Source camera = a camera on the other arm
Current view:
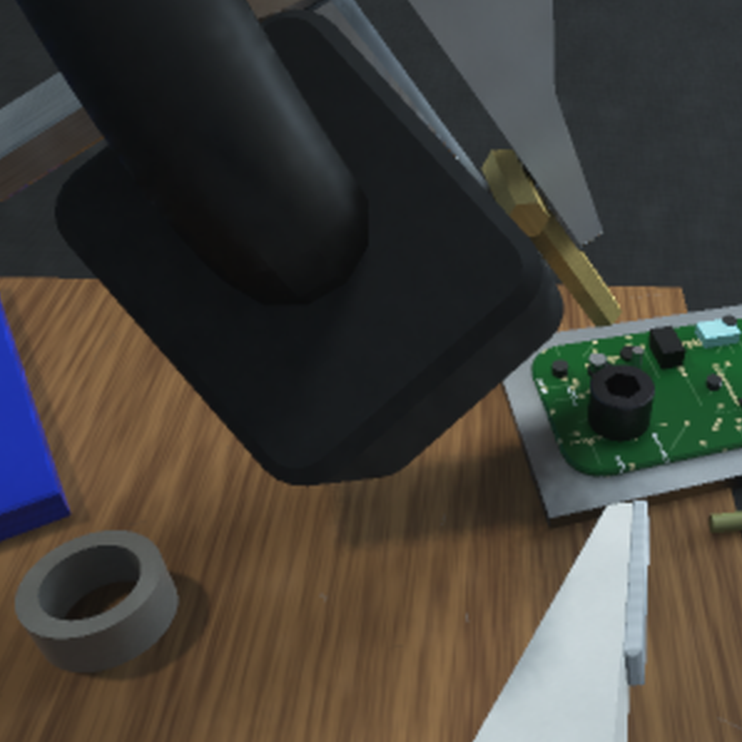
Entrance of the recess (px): (622, 385)
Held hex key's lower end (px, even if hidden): (607, 315)
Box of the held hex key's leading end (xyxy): [594, 304, 620, 327]
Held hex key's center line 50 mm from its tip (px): (504, 172)
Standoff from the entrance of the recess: 10.2 mm
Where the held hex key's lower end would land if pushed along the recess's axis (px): (604, 346)
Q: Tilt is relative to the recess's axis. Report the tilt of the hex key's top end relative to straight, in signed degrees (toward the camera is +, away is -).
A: +13.0°
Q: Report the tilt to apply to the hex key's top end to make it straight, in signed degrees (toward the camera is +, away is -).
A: -13.0°
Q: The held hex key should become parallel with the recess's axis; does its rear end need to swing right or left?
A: Right
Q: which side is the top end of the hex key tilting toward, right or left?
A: left
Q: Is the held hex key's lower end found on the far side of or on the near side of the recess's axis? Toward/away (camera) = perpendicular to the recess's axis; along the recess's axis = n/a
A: Far side
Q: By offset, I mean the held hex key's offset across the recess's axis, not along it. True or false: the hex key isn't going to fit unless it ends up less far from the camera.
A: True
